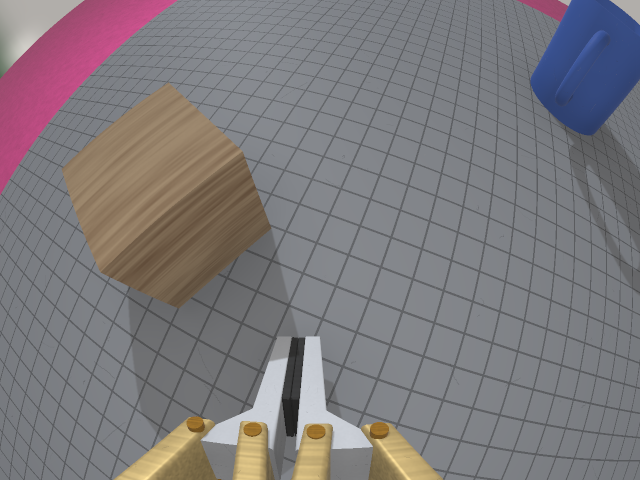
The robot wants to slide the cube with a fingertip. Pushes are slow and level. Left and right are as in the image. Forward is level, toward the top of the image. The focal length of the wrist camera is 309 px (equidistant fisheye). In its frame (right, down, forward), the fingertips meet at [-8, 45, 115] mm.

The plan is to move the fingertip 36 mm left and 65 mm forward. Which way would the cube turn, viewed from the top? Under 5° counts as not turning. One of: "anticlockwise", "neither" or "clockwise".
anticlockwise
